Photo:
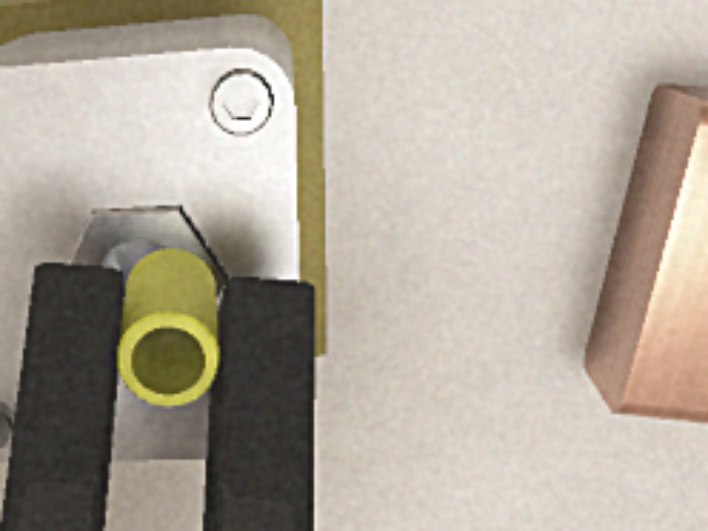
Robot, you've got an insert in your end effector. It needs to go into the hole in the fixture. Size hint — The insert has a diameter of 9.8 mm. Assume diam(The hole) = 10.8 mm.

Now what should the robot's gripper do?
Swing the insert's back end 5 degrees left, pivoting on its leading end. Shift the insert 3.3 mm left and 2.0 mm away from the camera. Then slide it straight in.
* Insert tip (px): [170, 291]
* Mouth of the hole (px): [141, 286]
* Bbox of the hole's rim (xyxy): [94, 240, 188, 330]
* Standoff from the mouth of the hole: 4.5 mm
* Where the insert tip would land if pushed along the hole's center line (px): [174, 279]
